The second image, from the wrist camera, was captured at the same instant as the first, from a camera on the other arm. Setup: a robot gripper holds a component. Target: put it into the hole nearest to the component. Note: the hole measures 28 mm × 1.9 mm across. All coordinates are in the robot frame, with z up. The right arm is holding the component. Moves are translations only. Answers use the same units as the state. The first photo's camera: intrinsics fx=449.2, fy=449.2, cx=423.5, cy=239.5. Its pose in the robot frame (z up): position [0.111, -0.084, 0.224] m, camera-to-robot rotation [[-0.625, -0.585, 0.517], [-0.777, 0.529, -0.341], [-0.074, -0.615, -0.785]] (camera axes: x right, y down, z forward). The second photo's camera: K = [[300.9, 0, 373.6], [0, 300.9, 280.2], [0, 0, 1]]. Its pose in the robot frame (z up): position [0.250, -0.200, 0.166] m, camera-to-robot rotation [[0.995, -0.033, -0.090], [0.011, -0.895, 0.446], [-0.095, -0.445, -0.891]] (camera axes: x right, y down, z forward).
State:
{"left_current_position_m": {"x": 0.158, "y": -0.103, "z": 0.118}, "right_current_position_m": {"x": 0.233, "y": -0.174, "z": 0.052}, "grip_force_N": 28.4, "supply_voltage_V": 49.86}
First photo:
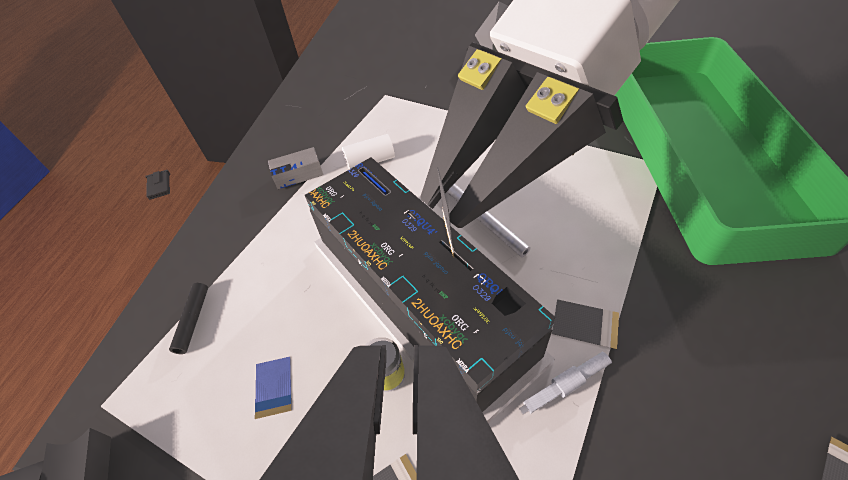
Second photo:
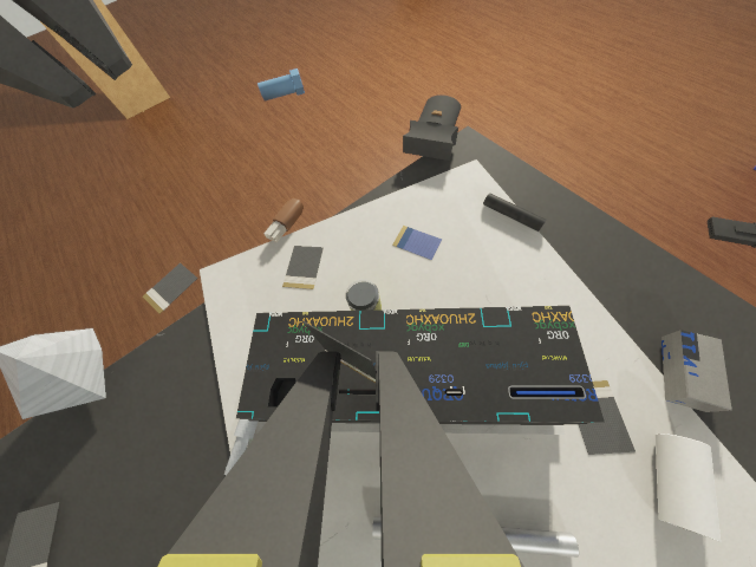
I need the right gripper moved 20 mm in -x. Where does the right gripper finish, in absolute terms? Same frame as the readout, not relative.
{"x": 0.213, "y": -0.174, "z": 0.052}

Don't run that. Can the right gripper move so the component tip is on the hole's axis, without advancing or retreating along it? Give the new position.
{"x": 0.235, "y": -0.180, "z": 0.052}
